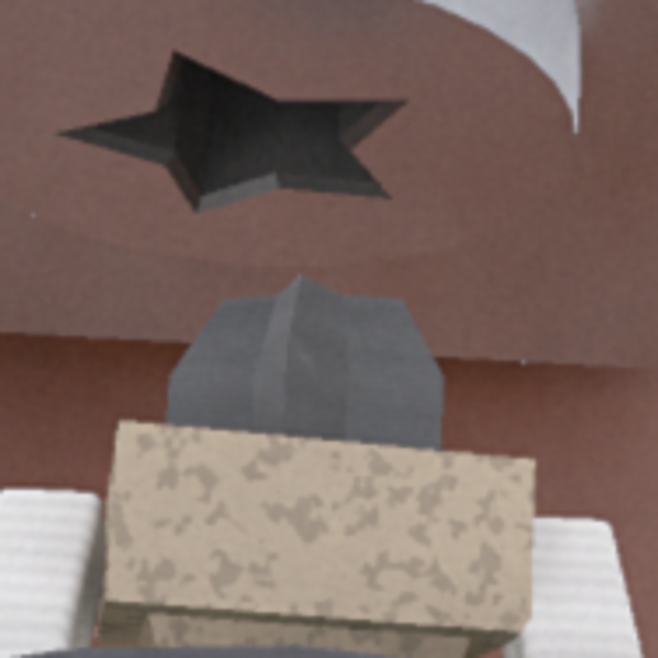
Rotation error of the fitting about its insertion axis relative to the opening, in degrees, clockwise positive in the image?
+8.3

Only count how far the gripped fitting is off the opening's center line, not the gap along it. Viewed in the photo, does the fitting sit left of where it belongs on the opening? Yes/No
No

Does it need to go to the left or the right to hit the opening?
left

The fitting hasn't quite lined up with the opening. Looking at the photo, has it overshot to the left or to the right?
It has overshot to the right.

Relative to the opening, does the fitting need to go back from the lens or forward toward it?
Back from the lens, 2.2 mm.

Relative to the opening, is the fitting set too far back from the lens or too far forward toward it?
Too far forward toward the lens, 2.2 mm.
